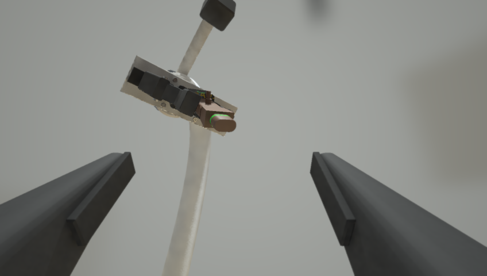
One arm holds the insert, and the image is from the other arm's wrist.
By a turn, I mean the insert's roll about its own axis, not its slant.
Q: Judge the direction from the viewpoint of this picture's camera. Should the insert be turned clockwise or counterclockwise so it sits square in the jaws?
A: clockwise

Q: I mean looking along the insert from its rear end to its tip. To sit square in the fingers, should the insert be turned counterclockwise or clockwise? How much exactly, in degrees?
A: counterclockwise, 20.2°
